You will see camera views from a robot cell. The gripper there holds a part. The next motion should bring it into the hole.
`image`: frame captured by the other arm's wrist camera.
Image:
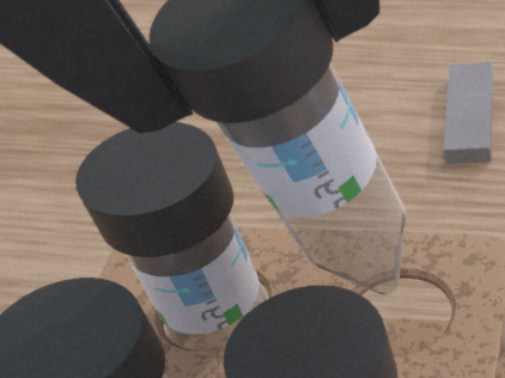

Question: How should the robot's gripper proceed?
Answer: Tilt the part's top 10° right, pivoting on its tip. Shift the part 1 mm right and 3 mm closer to the camera. Then guide it straight in.
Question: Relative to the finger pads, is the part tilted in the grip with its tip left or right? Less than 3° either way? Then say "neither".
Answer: neither
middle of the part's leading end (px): (386, 284)
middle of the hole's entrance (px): (397, 311)
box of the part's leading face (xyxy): [374, 274, 398, 294]
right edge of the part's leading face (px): (398, 280)
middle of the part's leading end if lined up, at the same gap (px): (392, 294)
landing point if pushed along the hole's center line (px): (391, 302)
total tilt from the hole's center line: 10°
